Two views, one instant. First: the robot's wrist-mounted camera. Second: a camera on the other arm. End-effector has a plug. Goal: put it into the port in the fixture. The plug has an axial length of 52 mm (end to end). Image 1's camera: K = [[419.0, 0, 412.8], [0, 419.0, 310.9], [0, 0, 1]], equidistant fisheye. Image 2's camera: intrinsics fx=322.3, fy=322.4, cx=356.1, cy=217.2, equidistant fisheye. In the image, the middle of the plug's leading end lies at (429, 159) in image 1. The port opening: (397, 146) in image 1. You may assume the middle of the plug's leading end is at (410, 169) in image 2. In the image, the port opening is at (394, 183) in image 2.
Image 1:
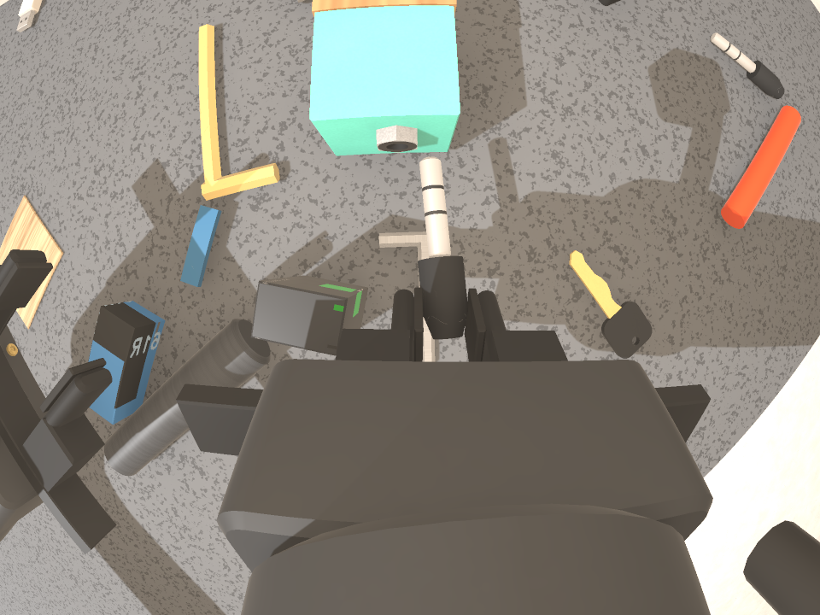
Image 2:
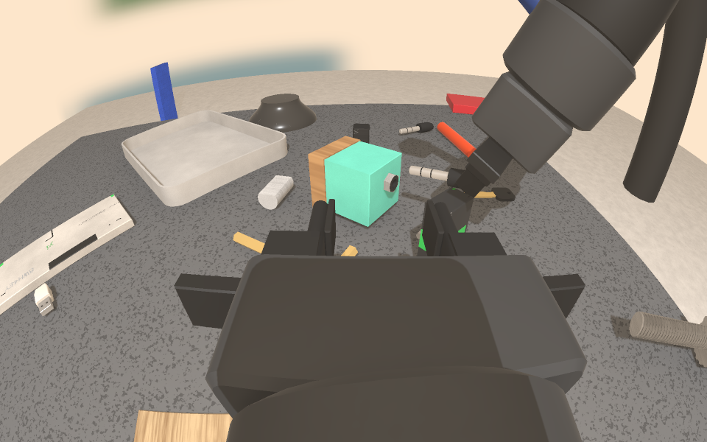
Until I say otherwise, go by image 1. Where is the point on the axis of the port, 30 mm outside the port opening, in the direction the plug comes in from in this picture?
(399, 239)
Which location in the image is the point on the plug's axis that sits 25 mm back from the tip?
(438, 241)
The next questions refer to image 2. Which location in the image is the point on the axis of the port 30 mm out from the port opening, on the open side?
(431, 196)
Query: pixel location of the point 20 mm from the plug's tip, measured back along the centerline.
(436, 174)
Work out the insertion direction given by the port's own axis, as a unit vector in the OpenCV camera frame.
[-0.81, -0.34, 0.48]
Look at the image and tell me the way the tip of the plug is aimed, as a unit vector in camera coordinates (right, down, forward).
[-0.85, -0.22, 0.49]
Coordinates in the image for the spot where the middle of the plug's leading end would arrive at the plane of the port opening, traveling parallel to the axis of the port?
(401, 167)
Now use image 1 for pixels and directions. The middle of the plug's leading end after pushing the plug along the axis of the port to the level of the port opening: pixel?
(429, 137)
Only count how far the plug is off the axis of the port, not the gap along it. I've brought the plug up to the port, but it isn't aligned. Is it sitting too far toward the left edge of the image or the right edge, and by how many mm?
The right edge, 9.8 mm
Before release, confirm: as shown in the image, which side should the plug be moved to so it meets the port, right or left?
Left
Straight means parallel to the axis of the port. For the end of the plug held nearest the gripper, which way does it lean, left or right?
right
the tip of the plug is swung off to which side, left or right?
left
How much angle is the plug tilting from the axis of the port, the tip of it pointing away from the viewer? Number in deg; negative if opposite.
6
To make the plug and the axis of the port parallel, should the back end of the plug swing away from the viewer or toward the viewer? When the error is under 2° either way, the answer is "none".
away
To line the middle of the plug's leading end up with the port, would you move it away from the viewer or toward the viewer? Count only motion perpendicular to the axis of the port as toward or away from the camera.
away
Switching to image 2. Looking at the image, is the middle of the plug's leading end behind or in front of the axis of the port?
behind
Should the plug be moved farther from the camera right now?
No
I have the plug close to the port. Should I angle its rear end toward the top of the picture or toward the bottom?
Bottom
